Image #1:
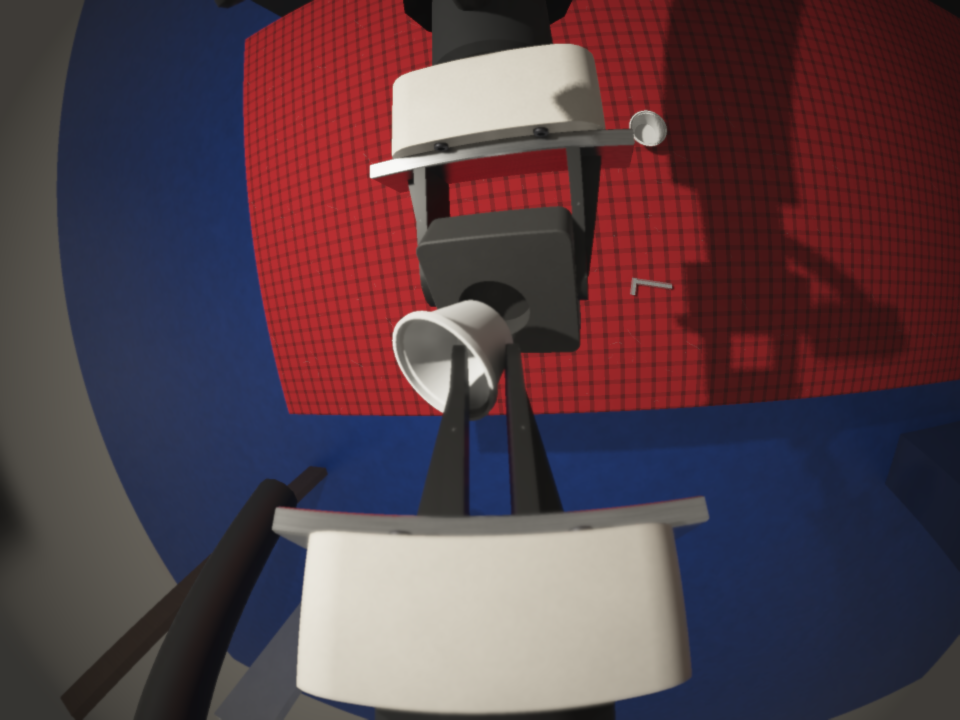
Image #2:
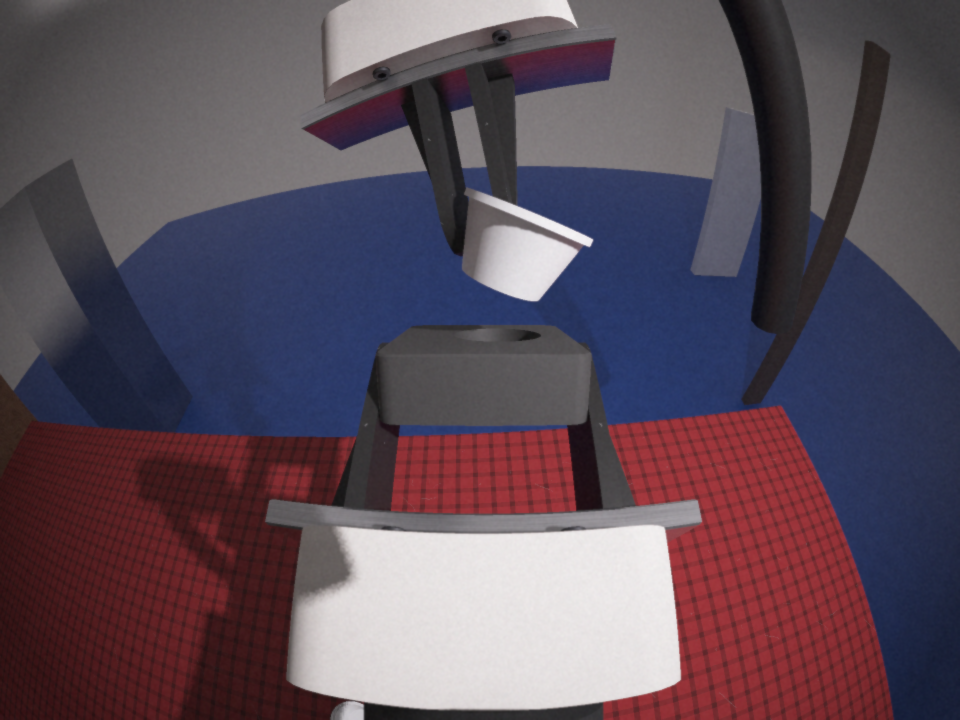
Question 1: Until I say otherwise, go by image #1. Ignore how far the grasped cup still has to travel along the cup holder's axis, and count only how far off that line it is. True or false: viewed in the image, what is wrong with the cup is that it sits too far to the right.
False
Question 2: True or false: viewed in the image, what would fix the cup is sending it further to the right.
True
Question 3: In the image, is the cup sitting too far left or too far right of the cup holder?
Left
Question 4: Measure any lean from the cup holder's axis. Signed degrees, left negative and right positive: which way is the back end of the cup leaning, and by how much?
-24.1°
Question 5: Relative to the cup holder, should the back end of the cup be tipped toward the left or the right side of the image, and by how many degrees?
Toward the right side, 24.1 degrees
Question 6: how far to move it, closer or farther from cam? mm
farther, 2.7 mm
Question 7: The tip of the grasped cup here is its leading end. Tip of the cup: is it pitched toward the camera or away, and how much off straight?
Away, 2.1°
